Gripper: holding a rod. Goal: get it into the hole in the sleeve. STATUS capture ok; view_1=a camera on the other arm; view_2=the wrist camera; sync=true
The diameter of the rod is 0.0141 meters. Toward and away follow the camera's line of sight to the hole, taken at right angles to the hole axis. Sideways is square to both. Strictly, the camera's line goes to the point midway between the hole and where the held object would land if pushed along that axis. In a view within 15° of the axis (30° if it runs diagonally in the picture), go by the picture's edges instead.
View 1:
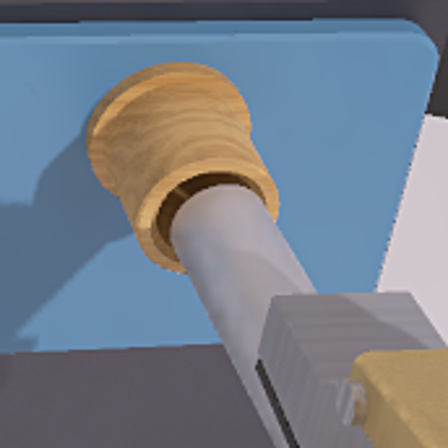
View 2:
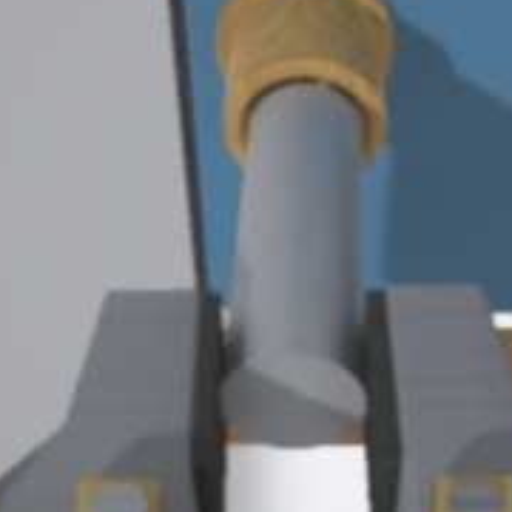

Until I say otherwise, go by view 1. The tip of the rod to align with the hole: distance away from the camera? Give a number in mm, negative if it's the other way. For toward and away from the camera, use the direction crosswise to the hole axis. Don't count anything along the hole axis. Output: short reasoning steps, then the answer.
View 1: leading end at [218, 225], hole at [208, 218]
View 2: leading end at [305, 130], hole at [304, 129]
Let g be the gap along the axis, d the offset away from view 1's camera, and s the offset to the right in view 1
s ≈ 0.8 mm
In view 1 it looks 1.4 mm out along the axis: 0.69 g + 0.72 d = 1.4
In view 2 it looks 0.1 mm out along the axis: 0.6 g - 0.4 d - 0.69 s = 0.1
Solving: g = 1.5 mm, d = 0.6 mm
Answer: -0.6
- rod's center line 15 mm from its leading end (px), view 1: [256, 294]
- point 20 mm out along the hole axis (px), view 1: [255, 315]
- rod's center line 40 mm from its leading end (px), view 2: [294, 364]
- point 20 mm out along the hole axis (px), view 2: [305, 235]
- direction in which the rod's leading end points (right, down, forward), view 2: [0.05, -0.64, 0.76]
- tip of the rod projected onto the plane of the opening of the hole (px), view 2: [305, 124]
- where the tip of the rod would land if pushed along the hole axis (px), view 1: [215, 218]

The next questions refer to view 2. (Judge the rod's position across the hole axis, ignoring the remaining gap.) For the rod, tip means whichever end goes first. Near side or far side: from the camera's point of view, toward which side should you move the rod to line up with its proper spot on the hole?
Far side

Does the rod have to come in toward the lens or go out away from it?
out
